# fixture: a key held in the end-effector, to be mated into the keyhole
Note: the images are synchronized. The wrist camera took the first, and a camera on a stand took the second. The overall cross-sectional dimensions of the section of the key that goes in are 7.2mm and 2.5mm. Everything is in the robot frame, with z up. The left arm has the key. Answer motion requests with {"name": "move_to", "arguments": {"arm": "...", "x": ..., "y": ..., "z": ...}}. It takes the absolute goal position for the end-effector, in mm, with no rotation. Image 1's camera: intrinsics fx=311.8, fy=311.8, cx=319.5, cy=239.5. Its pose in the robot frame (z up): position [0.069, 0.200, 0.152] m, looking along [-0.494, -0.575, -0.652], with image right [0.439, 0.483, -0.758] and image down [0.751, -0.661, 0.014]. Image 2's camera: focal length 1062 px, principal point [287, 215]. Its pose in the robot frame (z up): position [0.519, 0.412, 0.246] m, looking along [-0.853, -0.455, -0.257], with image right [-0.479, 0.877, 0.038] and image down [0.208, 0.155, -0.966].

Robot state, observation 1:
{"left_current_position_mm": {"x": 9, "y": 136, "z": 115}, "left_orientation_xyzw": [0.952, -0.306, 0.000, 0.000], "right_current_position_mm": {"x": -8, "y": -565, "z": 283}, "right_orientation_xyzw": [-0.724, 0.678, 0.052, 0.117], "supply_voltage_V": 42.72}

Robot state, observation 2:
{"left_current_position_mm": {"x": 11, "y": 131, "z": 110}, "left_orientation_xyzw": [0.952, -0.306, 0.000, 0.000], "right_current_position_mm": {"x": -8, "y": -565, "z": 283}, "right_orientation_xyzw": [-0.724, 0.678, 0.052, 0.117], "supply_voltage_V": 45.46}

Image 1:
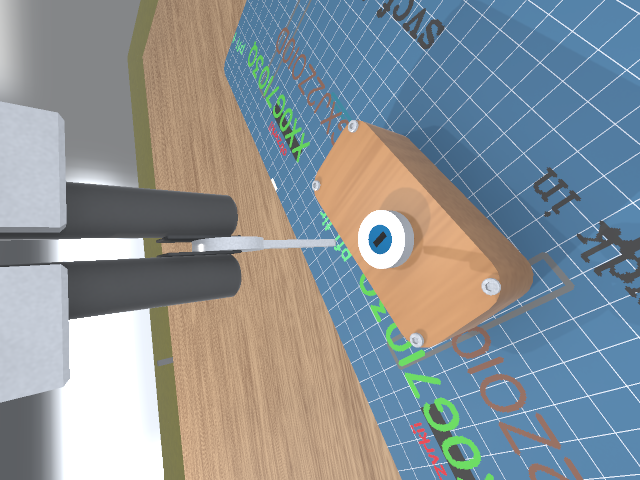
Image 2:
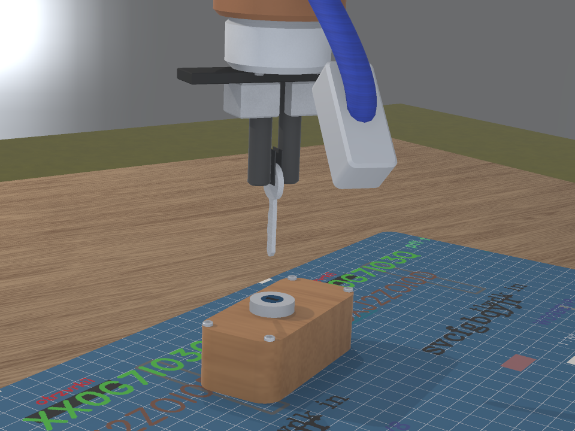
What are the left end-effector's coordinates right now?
{"x": 11, "y": 131, "z": 110}

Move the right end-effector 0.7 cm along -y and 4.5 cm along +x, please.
{"name": "move_to", "arguments": {"arm": "right", "x": 37, "y": -572, "z": 283}}

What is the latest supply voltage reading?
45.46 V
